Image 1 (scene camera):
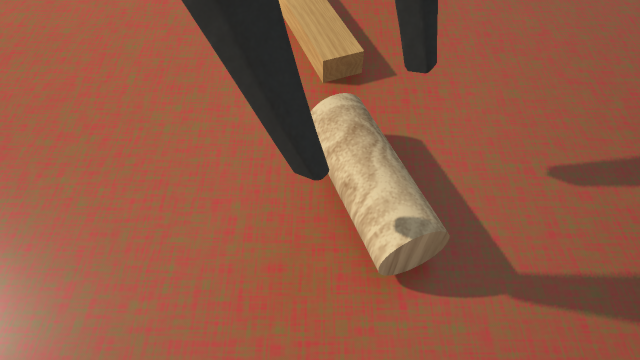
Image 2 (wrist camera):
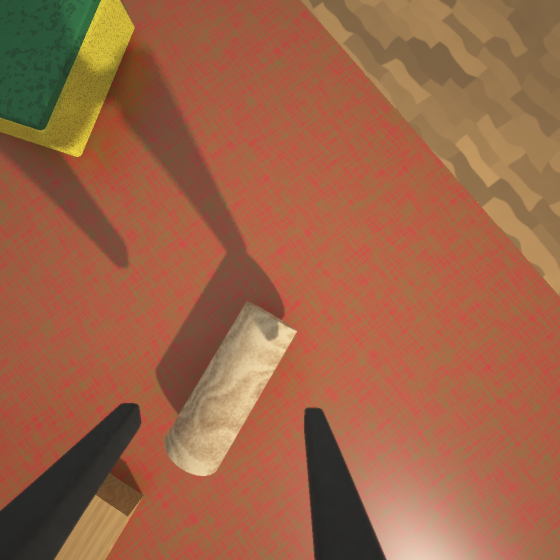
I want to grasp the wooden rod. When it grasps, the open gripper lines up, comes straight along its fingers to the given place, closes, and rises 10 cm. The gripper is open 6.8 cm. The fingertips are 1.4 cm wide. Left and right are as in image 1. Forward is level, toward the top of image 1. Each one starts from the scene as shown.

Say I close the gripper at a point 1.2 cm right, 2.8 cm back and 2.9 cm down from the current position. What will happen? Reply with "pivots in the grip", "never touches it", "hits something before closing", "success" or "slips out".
slips out

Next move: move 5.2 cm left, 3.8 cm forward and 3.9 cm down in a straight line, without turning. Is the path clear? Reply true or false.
true

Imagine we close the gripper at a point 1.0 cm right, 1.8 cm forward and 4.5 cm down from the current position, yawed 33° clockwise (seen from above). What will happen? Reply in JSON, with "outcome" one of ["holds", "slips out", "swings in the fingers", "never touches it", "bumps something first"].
{"outcome": "holds"}

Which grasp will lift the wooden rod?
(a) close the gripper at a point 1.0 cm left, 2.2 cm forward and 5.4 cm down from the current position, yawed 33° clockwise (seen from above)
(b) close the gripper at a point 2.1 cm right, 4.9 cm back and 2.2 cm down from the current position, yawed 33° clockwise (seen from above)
(a)

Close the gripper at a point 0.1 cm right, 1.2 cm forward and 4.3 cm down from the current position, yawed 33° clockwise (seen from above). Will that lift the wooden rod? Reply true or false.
true

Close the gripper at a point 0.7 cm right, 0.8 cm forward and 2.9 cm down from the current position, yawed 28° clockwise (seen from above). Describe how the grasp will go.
It slips out as the fingers close.

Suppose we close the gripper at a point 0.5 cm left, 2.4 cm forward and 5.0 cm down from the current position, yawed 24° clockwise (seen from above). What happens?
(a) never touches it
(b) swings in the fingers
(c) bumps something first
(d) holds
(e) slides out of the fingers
d

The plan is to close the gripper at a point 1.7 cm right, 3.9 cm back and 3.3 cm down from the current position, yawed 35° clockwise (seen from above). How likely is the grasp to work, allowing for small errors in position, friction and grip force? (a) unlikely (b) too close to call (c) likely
b

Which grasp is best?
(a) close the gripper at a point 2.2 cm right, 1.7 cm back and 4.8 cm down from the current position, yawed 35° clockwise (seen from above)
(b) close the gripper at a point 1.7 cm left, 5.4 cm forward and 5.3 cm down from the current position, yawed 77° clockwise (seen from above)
(a)

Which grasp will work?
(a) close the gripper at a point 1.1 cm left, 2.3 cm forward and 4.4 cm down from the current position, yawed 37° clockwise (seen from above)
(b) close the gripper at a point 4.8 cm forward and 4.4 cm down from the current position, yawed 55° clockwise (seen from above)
(a)

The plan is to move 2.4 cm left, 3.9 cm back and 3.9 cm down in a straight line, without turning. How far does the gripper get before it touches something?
About 4.0 cm
